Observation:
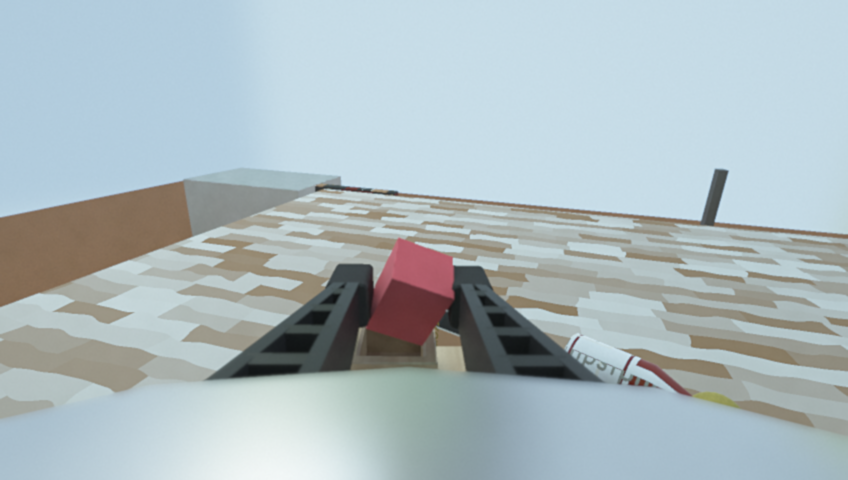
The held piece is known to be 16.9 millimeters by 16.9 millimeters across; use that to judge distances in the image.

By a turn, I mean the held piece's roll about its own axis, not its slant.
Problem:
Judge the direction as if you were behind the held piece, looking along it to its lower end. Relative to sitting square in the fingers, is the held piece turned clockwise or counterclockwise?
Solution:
clockwise
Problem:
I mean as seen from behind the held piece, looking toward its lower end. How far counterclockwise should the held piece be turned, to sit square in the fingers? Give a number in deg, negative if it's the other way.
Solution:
4
